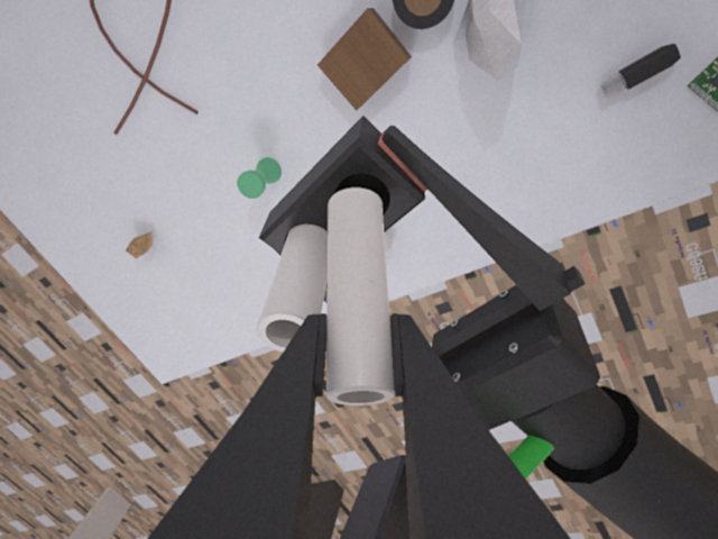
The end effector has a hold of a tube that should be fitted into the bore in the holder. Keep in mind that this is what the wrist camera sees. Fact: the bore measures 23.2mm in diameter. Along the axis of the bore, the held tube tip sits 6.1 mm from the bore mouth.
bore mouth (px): (362, 199)
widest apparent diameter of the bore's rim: 56 px
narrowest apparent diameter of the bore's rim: 49 px
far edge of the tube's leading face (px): (351, 222)
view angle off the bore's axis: 30.3 degrees
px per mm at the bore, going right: 2.4
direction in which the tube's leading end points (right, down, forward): [-0.03, -0.86, 0.51]
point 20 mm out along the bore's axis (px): (358, 226)
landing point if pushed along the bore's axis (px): (356, 198)
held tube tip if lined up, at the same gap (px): (361, 206)
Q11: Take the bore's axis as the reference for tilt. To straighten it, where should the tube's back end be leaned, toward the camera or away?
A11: It should be leaned toward the camera.
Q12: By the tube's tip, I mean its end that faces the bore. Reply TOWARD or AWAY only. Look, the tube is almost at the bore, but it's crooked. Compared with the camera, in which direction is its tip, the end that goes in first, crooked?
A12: TOWARD
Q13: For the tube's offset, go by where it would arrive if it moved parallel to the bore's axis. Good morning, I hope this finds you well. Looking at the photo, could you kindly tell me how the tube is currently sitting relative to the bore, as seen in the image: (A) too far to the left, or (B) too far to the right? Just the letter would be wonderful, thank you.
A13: A
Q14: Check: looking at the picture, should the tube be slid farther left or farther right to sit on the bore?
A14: Farther right
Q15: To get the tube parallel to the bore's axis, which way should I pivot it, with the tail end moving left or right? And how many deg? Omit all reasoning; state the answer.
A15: 8.0 degrees left
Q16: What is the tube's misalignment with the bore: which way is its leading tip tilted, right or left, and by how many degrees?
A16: Left, 8.0 degrees
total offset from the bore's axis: 2 mm
